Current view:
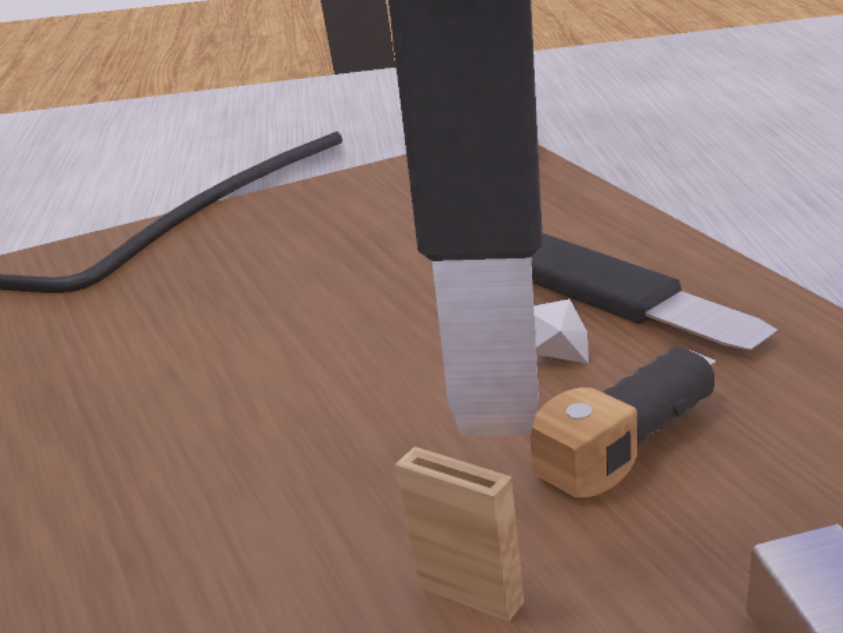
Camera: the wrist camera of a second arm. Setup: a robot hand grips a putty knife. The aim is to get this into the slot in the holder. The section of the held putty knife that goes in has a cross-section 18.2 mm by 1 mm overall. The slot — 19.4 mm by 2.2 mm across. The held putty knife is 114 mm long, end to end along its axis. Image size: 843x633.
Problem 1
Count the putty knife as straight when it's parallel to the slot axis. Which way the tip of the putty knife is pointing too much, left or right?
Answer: It points too much to the left.
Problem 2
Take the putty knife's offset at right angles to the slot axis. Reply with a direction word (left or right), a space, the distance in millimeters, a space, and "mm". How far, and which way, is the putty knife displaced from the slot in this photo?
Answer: right 9.7 mm
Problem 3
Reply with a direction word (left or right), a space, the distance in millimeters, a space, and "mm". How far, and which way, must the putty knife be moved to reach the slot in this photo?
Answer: left 9.7 mm
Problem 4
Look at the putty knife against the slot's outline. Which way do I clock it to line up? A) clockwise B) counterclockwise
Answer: A
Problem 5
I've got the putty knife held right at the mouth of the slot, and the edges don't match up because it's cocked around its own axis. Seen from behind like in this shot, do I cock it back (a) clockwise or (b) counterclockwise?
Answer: a
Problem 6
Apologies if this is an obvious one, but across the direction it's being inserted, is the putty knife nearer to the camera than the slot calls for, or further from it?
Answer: further
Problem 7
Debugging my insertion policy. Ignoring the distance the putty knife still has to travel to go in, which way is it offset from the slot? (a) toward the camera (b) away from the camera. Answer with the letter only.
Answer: b
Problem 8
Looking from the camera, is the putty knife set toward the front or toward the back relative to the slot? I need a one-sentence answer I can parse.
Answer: It is set toward the back.
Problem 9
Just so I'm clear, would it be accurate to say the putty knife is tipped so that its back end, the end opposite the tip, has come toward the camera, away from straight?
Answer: No
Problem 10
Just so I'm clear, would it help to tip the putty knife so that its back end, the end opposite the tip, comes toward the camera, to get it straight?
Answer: Yes
